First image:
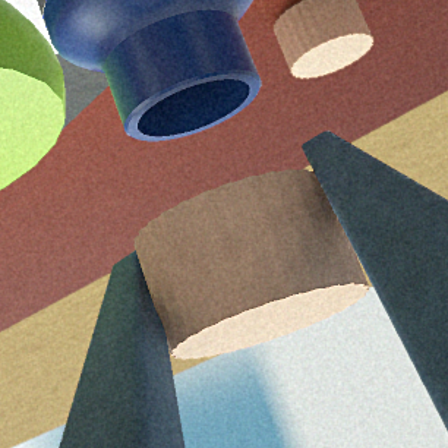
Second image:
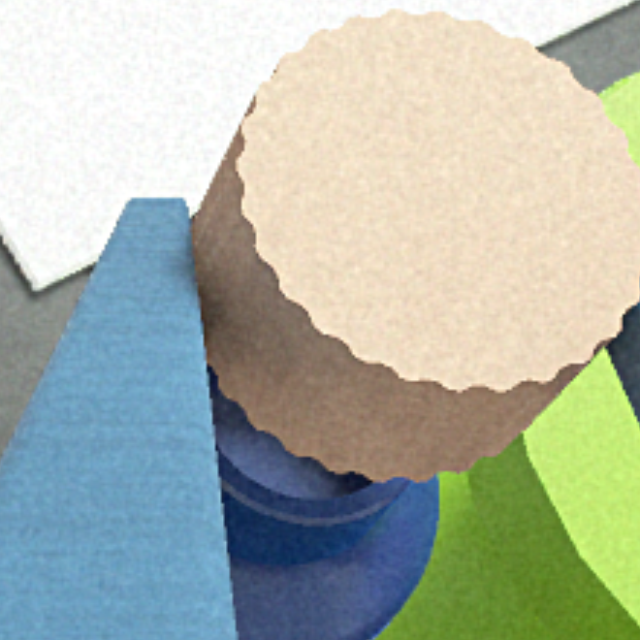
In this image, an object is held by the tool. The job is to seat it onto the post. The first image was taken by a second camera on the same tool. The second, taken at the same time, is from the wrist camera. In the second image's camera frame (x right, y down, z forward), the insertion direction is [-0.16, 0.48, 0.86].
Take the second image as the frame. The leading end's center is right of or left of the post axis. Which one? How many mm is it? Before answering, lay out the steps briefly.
Leading end at (373, 296), post at (304, 394)
Gap along the axis ≈ 14.9 mm
Pushed straight on, it lands at (312, 383)
Its miss has a component of 8.8 px right
Scale that way ≈ 13.62 px/mm
Offset = 8.8 / 13.62 = 0.6 mm
So: right, 0.6 mm
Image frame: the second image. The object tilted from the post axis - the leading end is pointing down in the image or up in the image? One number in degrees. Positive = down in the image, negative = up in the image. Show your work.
Leading end at (373, 296)
10 mm back along its center line: (420, 229)
If it were straight, that would be at (420, 229)
The difference has a component of 0.0 px up in the image
At about 14.49 px/mm, that's 0.0 / 14.49 = 0.0 mm
Its tail end leans asin(0.0 / 10) = 0° that way
So: 0
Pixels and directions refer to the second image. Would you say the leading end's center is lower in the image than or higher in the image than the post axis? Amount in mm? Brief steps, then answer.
Leading end at (373, 296), post at (304, 394)
Gap along the axis ≈ 14.9 mm
Pushed straight on, it lands at (312, 383)
Its miss has a component of 11.8 px up in the image
Scale that way ≈ 13.04 px/mm
Offset = 11.8 / 13.04 = 0.9 mm
So: higher, 0.9 mm
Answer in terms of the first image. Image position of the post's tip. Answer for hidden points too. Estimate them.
(193, 109)
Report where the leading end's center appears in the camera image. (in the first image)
(228, 213)
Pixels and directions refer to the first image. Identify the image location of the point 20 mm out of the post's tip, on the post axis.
(245, 246)
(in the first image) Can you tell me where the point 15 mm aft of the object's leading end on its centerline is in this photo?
(269, 322)
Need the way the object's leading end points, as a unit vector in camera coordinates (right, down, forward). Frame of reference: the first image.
[-0.28, -0.89, 0.35]
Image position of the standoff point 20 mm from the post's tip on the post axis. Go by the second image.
(388, 275)
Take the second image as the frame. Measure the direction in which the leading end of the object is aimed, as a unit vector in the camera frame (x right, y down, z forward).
[-0.16, 0.48, 0.86]
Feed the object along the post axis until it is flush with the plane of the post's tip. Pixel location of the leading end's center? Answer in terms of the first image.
(191, 112)
